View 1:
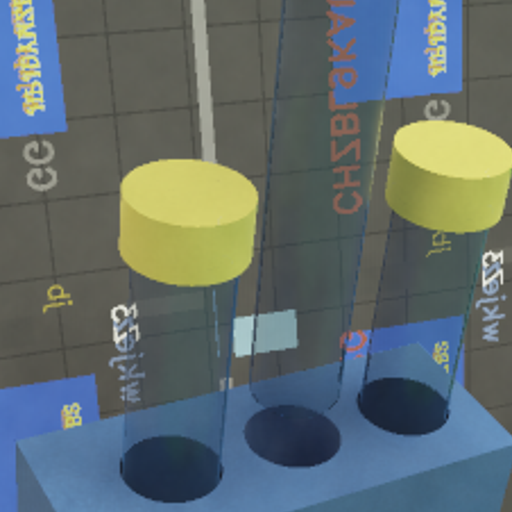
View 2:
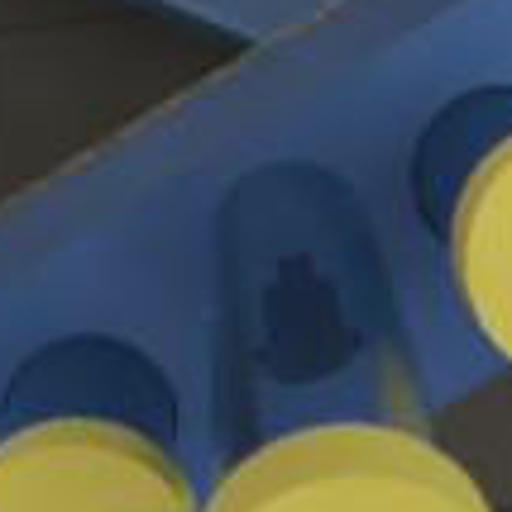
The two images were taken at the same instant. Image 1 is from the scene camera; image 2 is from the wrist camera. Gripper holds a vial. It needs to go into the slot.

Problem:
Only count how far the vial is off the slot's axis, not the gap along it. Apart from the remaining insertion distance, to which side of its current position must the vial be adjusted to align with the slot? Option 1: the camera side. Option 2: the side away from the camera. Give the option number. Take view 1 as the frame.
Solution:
1
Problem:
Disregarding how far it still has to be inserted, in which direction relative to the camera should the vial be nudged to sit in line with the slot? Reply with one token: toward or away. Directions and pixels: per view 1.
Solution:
toward
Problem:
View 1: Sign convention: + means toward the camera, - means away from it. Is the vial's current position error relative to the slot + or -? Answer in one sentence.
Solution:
The error is -.
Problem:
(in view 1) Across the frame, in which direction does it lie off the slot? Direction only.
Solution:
left
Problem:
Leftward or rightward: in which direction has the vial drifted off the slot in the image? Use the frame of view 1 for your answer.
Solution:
Leftward
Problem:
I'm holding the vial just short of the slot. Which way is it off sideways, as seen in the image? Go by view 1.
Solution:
Left.
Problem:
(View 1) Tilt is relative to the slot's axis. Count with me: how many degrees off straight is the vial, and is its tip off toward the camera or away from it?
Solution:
5 degrees, away from the camera.
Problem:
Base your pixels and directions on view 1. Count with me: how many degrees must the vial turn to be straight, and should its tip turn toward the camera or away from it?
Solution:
5 degrees, toward the camera.
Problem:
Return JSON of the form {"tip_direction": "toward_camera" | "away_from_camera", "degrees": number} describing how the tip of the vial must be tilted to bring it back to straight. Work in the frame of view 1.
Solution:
{"tip_direction": "toward_camera", "degrees": 5}
